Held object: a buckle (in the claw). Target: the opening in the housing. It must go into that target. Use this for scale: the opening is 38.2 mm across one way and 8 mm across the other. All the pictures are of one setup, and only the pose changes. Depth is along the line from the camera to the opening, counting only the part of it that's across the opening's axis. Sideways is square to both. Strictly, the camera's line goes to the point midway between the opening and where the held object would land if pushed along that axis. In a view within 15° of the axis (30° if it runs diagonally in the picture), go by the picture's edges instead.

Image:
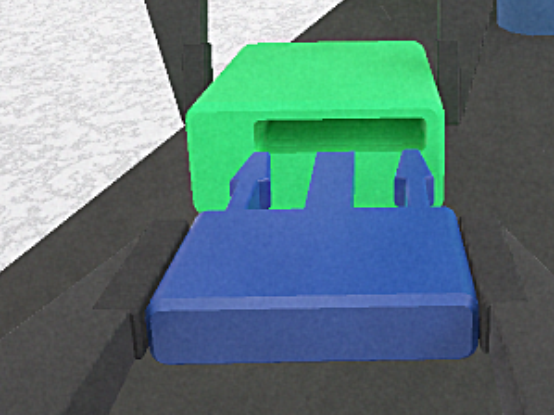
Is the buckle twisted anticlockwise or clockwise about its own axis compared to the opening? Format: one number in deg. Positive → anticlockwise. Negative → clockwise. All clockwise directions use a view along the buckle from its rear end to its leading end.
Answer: 0

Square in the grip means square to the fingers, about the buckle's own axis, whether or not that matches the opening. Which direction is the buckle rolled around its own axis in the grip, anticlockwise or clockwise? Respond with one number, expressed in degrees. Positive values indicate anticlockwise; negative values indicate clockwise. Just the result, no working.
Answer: 0

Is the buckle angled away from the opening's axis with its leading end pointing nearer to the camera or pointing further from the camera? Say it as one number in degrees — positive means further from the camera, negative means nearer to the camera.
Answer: 0

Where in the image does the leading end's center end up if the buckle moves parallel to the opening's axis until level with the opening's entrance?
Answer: (340, 135)

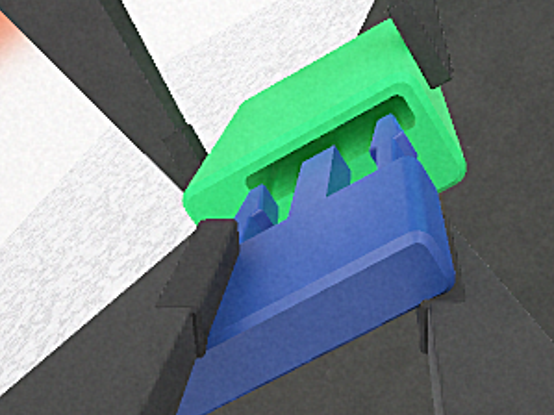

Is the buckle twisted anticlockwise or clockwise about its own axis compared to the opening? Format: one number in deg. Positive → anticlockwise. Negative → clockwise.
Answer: 0

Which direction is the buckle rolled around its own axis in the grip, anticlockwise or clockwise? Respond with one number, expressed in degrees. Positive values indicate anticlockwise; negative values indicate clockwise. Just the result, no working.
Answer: 29

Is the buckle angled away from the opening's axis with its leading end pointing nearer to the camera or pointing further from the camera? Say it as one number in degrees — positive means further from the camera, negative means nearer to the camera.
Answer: 0

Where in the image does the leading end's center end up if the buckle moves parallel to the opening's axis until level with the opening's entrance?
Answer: (329, 151)

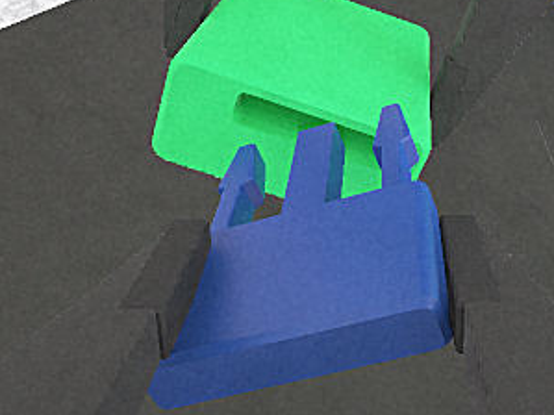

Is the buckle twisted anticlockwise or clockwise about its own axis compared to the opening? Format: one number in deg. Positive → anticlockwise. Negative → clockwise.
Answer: 38

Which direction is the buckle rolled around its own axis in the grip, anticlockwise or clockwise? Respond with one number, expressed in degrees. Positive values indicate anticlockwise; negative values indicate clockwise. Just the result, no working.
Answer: 17

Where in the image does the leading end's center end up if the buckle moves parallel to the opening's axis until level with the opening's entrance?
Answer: (329, 112)

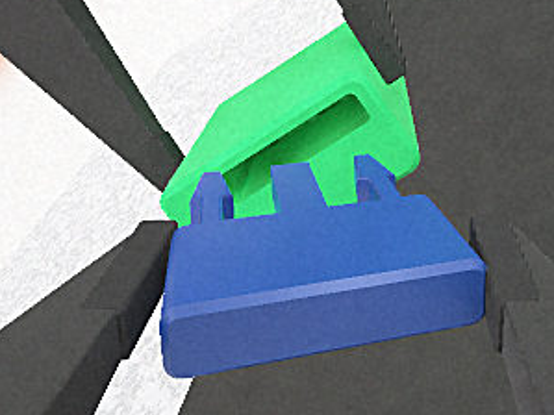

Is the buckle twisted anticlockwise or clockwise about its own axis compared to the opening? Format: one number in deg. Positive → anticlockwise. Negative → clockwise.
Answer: -33

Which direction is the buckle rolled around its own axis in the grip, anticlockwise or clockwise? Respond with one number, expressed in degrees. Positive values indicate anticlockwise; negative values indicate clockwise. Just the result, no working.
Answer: 1

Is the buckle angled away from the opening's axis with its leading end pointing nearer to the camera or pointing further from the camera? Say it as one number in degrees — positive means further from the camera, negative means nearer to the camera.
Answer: 9

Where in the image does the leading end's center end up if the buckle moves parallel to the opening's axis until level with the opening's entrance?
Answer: (299, 140)

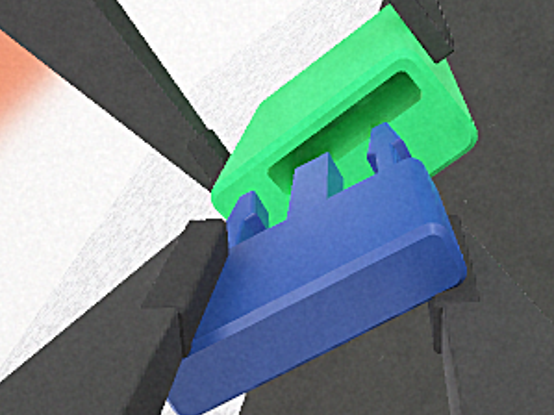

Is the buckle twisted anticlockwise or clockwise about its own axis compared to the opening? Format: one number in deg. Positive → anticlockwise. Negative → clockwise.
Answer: -11

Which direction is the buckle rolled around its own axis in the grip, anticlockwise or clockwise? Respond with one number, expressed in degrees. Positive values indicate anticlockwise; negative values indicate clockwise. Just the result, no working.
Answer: 26

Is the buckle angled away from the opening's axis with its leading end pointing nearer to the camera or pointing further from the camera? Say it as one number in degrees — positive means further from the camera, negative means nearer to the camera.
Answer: 3

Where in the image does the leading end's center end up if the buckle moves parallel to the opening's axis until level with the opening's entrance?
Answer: (324, 147)

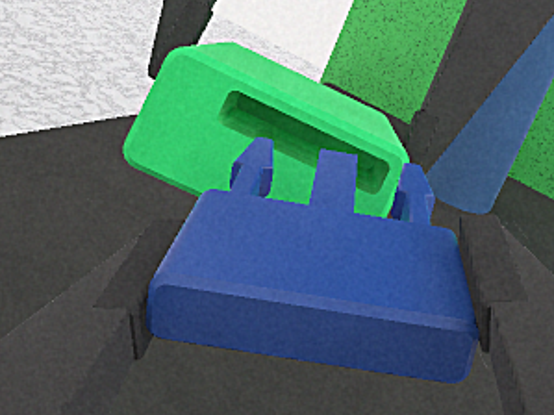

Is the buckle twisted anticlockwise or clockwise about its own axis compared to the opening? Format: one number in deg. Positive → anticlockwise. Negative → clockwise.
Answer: 16

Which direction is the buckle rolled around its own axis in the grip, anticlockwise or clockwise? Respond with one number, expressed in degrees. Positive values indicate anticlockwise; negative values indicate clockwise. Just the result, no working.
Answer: -12

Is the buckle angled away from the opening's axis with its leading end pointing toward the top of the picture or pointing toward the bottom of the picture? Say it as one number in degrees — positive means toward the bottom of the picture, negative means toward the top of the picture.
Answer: -12

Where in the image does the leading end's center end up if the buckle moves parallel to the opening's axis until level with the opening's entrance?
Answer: (336, 154)

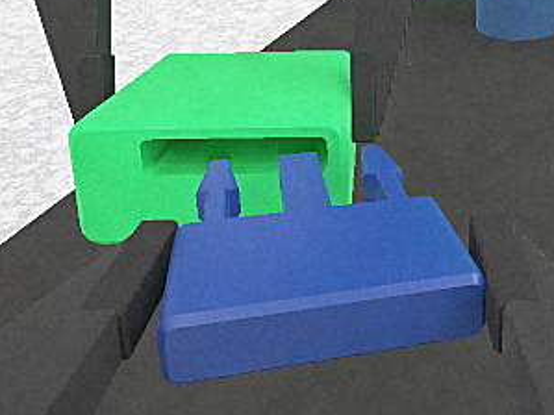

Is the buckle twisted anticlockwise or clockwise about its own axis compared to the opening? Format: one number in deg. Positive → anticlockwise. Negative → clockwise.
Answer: 0

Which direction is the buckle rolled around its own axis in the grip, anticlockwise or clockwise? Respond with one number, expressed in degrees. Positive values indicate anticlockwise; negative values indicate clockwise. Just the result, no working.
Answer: 0

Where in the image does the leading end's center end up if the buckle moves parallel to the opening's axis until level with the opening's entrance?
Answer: (301, 154)

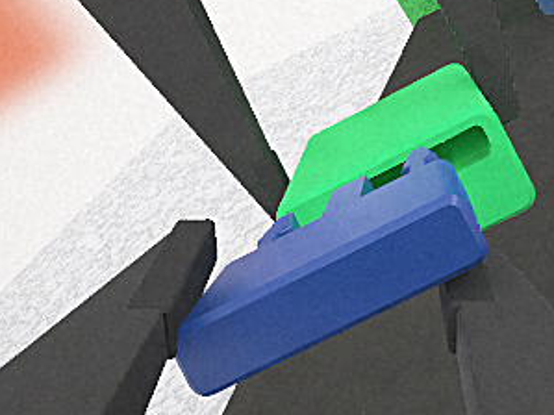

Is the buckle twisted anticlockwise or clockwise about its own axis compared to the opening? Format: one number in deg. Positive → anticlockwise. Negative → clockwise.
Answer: -1

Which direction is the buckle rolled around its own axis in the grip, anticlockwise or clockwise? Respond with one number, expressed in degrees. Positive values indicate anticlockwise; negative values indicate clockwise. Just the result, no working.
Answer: 26

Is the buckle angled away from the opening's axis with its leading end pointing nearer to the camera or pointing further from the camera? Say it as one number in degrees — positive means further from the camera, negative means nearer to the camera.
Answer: 7

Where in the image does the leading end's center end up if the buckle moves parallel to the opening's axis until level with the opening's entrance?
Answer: (361, 162)
